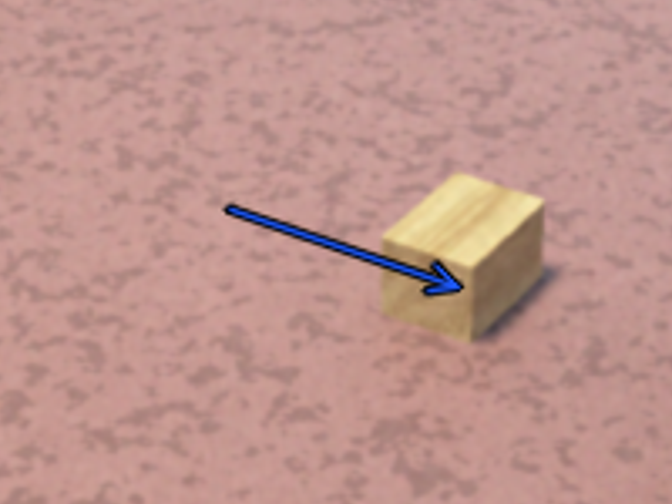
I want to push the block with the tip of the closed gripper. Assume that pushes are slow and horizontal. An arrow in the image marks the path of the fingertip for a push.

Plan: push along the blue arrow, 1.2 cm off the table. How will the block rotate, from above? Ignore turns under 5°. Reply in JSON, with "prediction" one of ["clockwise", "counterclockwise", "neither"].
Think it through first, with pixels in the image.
The push goes from (229, 209) to (457, 287).
In the image, it goes mostly right.
The center of mass is at (463, 256). Projected to the push's height, it's at (463, 251).
The push's line passes below the center of mass.
Pushing right, below the center of mass, turns it counterclockwise.
Answer: {"prediction": "counterclockwise"}
